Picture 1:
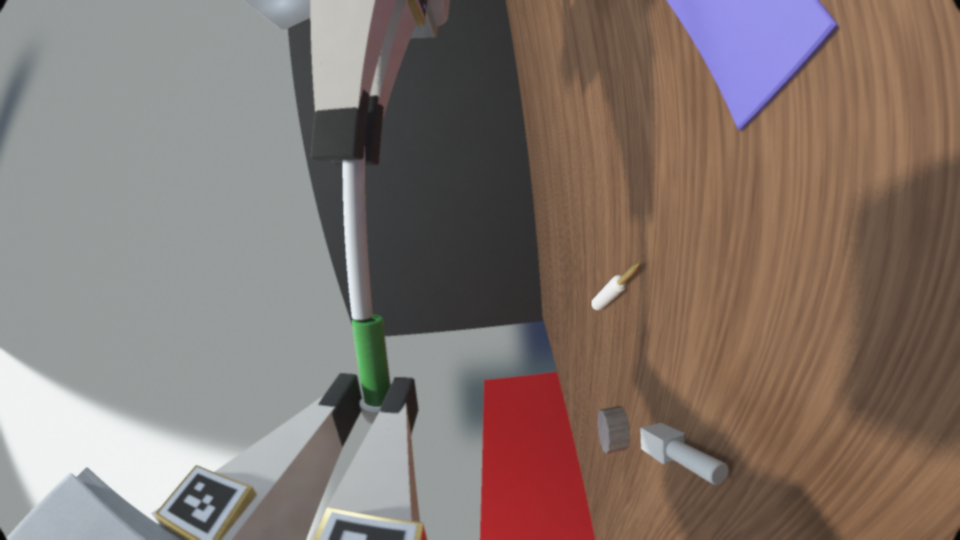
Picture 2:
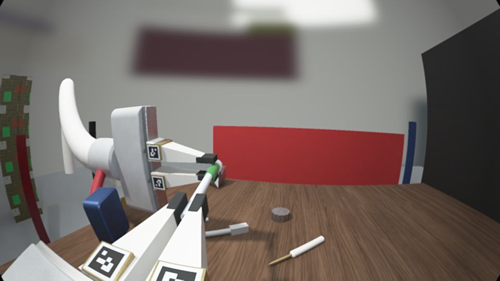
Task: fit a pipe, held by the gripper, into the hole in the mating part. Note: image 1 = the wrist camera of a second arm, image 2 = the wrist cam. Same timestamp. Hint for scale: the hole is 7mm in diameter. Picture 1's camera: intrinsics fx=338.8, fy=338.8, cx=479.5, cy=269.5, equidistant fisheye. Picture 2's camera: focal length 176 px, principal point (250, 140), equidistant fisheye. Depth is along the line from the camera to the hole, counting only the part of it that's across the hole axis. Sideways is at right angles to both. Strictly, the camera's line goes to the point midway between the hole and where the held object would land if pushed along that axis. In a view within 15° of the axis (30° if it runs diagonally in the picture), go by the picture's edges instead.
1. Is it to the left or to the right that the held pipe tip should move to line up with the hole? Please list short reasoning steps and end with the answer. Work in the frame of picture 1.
Tip at (362, 316), hole at (367, 318)
Gap along the axis ≈ 0.8 mm
Pushed straight in, it lands at (362, 318)
Its miss has a component of 4.5 px to the left
Scale that way ≈ 3.33 px/mm
Offset = 4.5 / 3.33 = 1.4 mm
Final answer: right
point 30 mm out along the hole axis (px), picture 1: (359, 215)
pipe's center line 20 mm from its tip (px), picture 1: (356, 248)
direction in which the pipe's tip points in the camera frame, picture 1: [0.01, 0.98, 0.18]
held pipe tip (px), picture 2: (208, 176)
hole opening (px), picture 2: (209, 178)
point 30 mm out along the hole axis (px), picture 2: (199, 194)
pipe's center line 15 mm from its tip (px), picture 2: (204, 184)
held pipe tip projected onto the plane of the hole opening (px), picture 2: (209, 176)

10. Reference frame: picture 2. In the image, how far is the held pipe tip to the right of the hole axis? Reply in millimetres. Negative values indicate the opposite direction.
-0.7

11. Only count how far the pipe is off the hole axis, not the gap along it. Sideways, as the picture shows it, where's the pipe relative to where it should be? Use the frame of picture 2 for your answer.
Too far left
